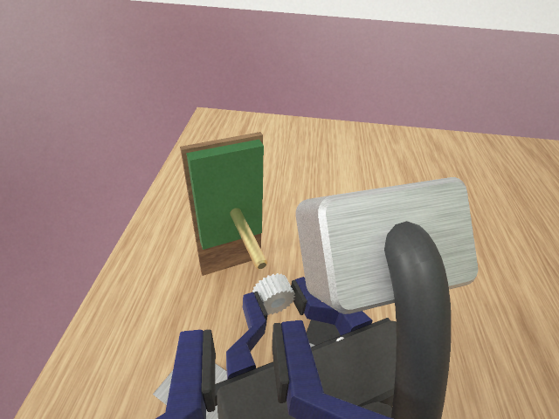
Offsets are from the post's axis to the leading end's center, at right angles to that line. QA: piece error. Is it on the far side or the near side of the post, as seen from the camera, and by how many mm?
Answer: Far side, 4.2 mm
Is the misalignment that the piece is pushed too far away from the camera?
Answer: Yes
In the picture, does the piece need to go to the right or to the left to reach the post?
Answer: It needs to go to the right.
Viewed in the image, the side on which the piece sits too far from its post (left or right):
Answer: Left
